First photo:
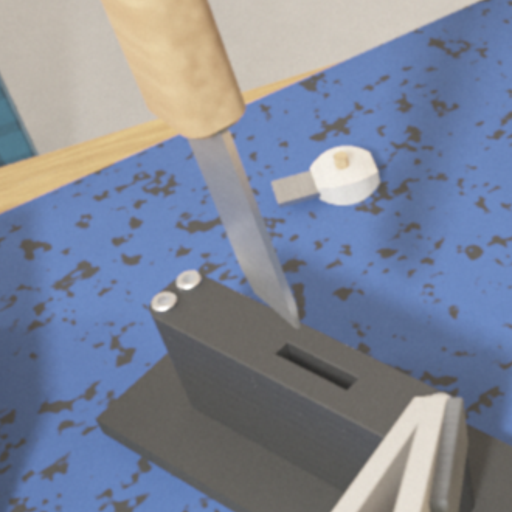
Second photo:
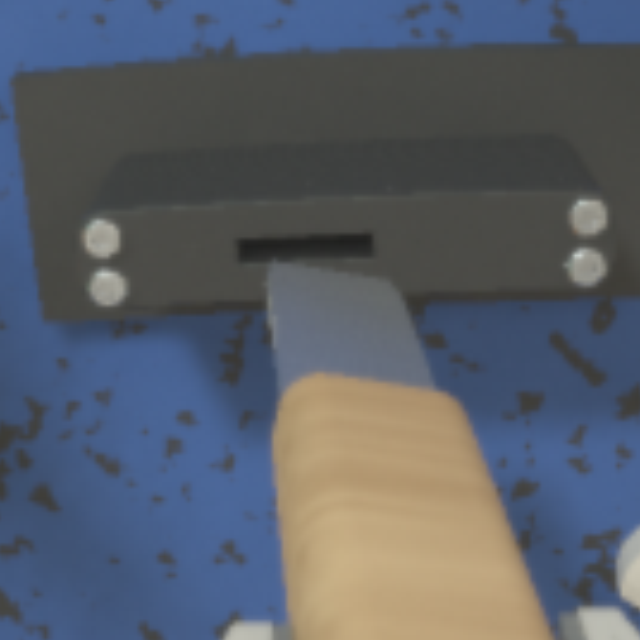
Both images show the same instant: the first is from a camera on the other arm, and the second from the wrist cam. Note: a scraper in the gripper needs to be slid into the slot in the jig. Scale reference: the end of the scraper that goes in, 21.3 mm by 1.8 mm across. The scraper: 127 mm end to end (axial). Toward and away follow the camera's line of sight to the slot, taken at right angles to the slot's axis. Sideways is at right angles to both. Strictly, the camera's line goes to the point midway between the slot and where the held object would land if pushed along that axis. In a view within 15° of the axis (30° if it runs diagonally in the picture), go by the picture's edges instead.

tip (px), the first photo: [277, 309]
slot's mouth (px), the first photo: [316, 364]
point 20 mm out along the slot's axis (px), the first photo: [300, 311]
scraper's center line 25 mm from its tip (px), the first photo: [246, 231]
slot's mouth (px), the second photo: [305, 249]
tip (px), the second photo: [329, 272]
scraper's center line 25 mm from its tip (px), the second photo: [344, 330]
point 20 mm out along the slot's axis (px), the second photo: [304, 289]
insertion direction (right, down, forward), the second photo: [0.04, -0.48, 0.88]
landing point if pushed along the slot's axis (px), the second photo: [329, 232]
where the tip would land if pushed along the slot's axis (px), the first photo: [295, 366]
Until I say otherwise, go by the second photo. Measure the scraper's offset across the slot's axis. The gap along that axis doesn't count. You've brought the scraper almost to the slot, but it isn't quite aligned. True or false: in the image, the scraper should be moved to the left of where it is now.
True
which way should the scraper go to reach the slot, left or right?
left
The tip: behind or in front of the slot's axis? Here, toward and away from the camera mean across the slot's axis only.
in front
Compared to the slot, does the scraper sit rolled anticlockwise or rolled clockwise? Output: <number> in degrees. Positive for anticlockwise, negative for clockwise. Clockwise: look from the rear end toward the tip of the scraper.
-15
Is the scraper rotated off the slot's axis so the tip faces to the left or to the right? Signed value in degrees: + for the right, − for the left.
-5
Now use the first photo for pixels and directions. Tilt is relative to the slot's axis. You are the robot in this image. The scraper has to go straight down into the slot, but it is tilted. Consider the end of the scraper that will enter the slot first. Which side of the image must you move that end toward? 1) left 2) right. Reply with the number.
1
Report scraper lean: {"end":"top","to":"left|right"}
{"end":"top","to":"left"}
